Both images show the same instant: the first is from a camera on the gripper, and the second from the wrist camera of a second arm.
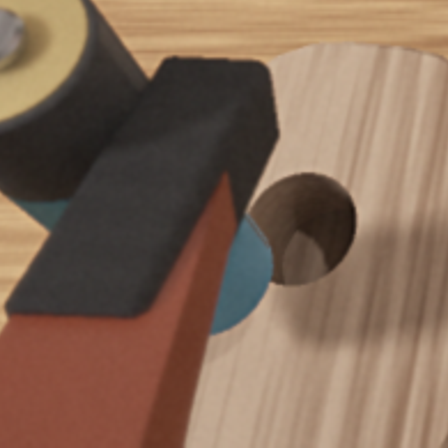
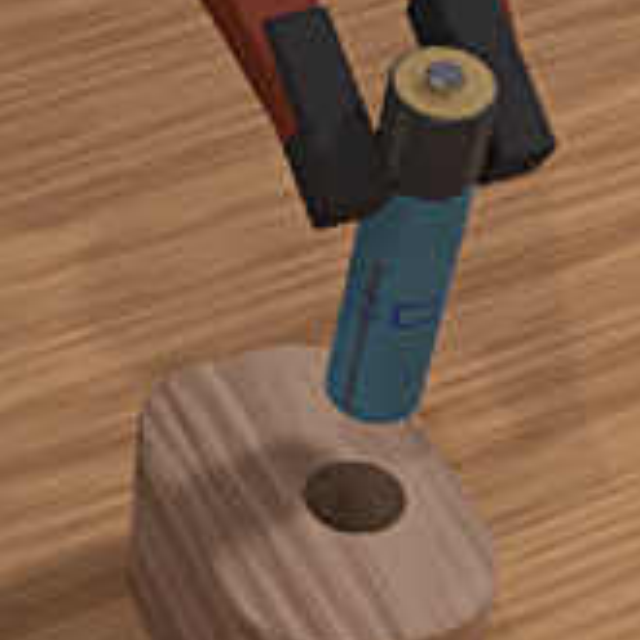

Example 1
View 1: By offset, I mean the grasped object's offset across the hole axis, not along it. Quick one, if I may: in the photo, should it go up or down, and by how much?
Up, 6.2 mm
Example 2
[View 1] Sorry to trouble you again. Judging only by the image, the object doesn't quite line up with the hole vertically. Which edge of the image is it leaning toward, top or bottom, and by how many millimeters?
Bottom, 6.2 mm
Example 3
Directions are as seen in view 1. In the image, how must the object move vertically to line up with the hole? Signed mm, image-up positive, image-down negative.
+6.2 mm
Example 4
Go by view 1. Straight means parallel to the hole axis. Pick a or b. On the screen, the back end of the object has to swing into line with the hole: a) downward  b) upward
a
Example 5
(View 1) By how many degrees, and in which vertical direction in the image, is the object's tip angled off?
5.6° down
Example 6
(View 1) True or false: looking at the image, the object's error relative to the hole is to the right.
False
